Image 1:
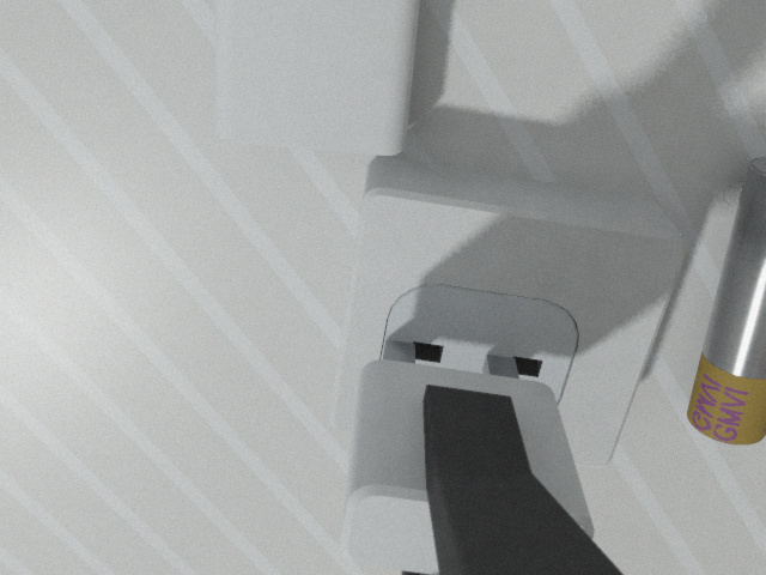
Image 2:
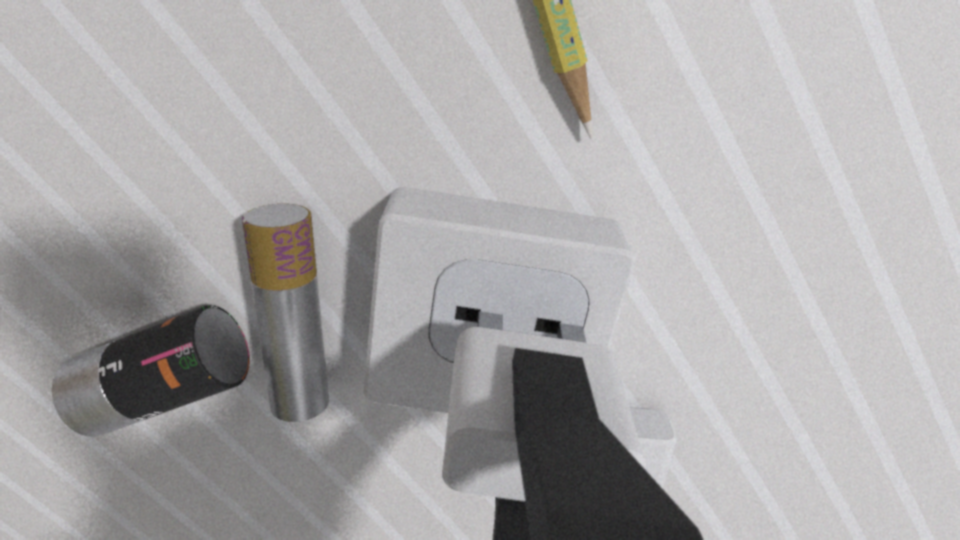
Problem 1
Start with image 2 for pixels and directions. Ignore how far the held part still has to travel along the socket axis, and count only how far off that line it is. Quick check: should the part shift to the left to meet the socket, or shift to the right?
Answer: It should shift to the left.

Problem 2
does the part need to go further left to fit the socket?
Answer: yes

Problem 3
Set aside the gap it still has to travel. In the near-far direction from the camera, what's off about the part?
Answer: It's too far from the camera.

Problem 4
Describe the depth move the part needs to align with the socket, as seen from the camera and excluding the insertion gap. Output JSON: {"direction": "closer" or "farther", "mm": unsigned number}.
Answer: {"direction": "closer", "mm": 1.5}
